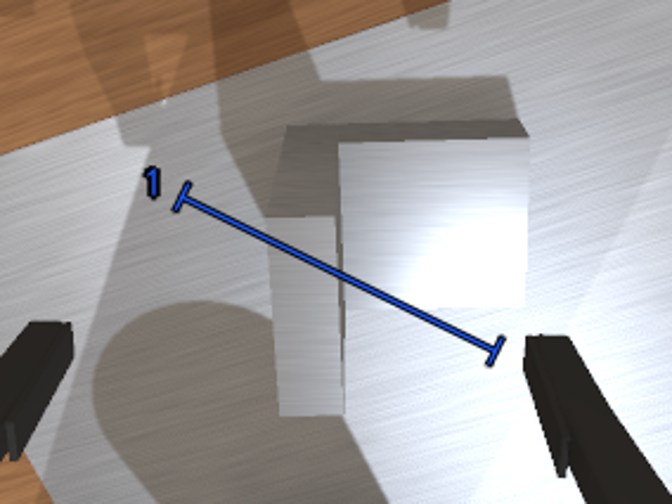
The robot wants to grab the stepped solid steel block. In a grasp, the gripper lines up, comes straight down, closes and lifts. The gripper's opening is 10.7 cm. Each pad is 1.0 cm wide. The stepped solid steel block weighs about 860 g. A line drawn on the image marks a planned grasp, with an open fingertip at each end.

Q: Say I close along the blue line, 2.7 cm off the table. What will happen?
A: It swings in the fingers, since they grip too far from its center of mass.
